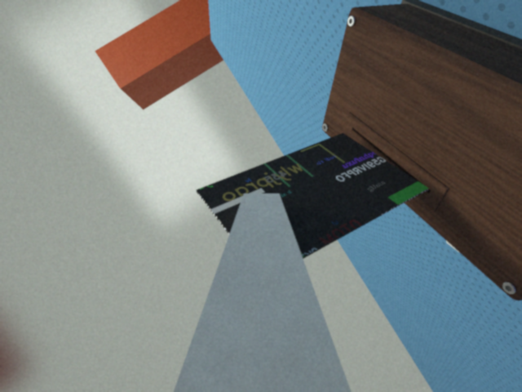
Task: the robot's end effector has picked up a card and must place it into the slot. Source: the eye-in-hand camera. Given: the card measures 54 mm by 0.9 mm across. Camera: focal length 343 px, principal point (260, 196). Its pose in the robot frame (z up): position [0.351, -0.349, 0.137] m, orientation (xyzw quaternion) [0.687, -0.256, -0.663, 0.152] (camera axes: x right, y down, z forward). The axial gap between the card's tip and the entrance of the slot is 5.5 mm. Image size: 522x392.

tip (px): (381, 158)
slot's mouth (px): (387, 157)
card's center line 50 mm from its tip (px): (299, 195)
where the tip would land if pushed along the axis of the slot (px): (389, 155)
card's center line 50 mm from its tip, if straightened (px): (295, 184)
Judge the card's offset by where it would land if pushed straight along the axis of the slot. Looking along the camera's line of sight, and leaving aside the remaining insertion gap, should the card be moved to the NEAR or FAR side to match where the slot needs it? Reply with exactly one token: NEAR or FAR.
FAR
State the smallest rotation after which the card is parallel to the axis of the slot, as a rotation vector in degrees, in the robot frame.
[-5, 1, 2]
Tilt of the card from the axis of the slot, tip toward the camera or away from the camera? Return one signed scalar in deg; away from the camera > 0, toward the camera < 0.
1
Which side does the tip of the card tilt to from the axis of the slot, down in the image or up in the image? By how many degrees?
up, 6 degrees
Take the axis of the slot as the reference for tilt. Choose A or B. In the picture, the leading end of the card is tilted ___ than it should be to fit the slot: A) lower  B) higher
B
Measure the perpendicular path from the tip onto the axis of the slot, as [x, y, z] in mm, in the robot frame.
[-1.8, 0.0, 0.7]
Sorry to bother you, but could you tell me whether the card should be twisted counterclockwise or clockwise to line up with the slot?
Clockwise
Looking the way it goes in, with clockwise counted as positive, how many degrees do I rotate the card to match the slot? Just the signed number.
+4
